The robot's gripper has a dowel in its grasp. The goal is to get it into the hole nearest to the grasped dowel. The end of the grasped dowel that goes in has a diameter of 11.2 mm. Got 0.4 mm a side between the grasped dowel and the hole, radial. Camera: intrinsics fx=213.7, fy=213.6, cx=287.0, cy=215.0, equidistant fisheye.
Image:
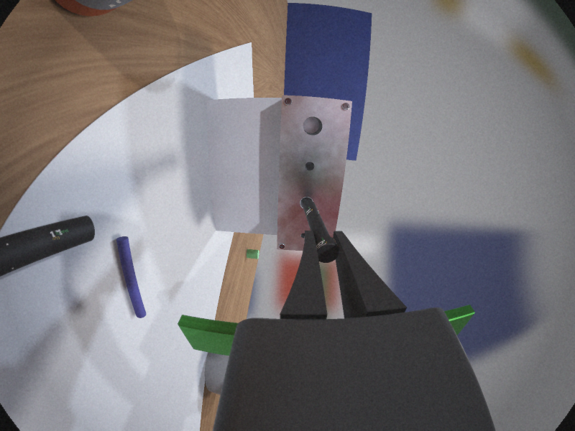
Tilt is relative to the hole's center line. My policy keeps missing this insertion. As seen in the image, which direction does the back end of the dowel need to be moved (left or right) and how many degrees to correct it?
Left, 7 degrees
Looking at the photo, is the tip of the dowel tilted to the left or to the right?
To the left.
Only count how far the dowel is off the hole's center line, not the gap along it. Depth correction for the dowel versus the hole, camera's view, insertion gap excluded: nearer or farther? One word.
farther
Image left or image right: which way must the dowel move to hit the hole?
Image left
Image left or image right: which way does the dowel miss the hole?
Image right
